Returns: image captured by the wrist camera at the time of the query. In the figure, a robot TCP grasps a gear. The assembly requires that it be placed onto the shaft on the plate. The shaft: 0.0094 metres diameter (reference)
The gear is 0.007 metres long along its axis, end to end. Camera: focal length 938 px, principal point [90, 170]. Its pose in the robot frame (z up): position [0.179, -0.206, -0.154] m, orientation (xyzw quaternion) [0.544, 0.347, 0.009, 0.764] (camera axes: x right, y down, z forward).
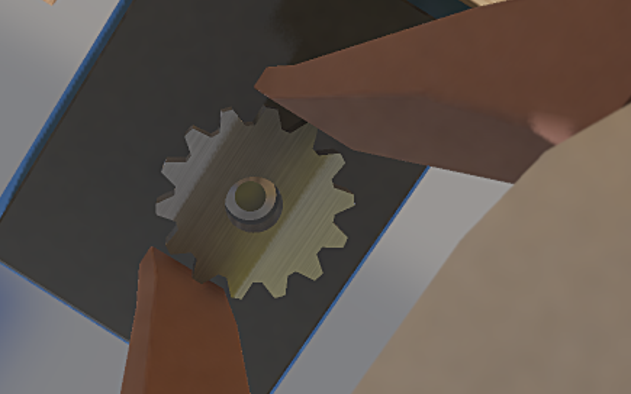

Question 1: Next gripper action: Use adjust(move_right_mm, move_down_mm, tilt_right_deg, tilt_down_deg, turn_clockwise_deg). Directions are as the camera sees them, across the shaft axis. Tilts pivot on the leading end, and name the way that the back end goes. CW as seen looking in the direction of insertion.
adjust(0.0, 0.1, 0, 0, 0)

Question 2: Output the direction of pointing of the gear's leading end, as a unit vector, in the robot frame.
[0.56, -0.83, -0.01]

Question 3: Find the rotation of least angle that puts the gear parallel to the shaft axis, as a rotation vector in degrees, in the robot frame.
[0, 0, 0]

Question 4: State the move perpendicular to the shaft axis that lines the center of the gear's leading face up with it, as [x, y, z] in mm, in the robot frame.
[0.0, 0.0, 0.1]
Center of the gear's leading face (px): [251, 197]
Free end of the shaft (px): [250, 196]
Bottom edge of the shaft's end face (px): [250, 211]
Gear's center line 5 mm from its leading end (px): [253, 202]
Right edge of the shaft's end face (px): [266, 196]
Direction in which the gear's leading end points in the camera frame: [0.11, -0.14, 0.98]

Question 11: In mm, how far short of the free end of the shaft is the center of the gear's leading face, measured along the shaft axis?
Can't tell exactly when looking along the axis: about 0 to 9 mm. A side view would settle it.
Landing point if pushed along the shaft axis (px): [250, 196]
